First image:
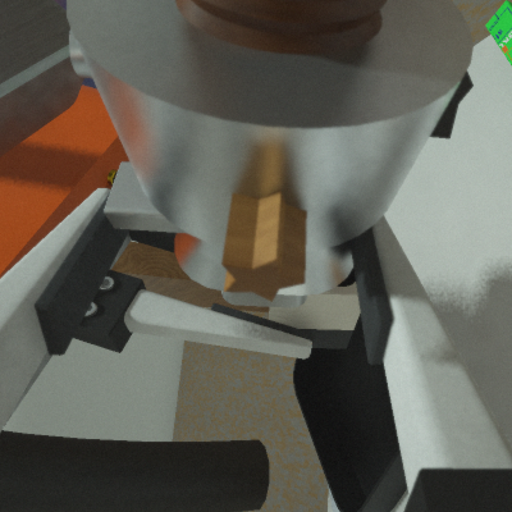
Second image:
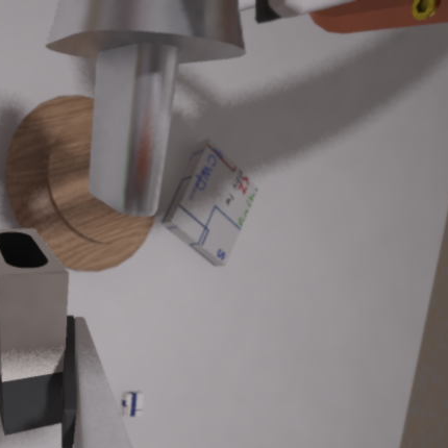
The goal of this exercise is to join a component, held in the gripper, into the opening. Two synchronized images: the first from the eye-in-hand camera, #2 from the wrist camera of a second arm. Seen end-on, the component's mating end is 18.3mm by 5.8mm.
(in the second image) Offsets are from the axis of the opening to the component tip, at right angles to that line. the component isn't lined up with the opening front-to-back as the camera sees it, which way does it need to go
back, away from the camera
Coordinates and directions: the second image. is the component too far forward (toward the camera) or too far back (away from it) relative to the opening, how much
too far forward, 8.6 mm
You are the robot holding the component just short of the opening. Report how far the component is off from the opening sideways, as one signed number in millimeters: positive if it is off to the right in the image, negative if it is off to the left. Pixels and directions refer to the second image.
+16.7 mm
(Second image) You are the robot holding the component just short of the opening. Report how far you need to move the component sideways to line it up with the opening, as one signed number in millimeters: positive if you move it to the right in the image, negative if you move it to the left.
-16.7 mm
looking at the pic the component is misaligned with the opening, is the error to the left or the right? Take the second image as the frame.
to the right
